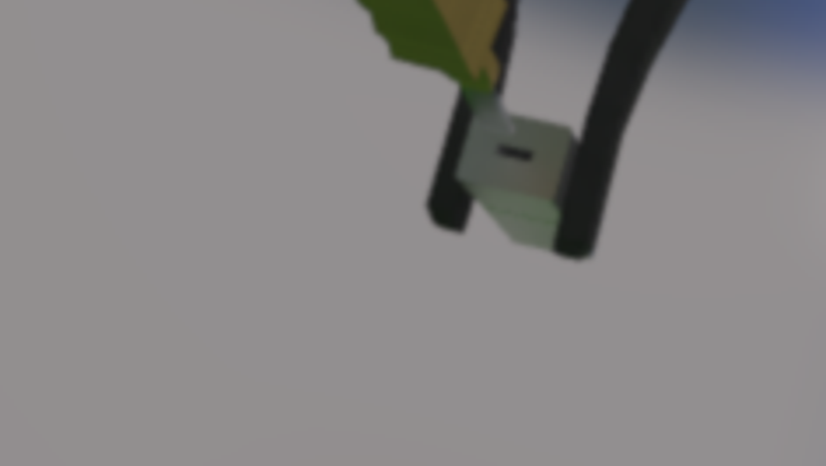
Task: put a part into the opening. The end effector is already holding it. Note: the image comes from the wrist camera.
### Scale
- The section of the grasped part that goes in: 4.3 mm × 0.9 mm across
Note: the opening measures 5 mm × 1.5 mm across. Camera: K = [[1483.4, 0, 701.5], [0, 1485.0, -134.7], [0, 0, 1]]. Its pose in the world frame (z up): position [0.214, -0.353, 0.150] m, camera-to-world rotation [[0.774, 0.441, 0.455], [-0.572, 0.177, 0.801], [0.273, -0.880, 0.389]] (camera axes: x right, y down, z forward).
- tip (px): [500, 131]
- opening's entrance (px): [514, 152]
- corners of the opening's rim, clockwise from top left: [498, 143], [533, 151], [530, 162], [495, 154]
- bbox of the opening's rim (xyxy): [495, 143, 533, 162]
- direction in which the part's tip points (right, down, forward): [0.07, 0.51, 0.85]
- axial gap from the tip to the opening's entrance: 6 mm
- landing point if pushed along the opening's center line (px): [508, 144]
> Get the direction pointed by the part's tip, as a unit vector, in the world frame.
[0.67, 0.74, -0.10]
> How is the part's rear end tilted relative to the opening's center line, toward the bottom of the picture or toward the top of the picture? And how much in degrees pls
6° up
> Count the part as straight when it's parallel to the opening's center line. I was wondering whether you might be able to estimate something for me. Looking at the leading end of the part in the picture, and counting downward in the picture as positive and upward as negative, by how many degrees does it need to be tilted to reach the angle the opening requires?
-6°
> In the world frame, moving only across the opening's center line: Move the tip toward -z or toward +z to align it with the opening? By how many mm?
1 mm -z
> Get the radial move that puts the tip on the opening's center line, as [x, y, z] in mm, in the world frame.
[0.9, -0.7, -0.9]
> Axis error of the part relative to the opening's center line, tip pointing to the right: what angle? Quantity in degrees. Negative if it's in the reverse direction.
1
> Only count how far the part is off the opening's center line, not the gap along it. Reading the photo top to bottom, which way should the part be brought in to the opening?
Toward the bottom
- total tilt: 6°
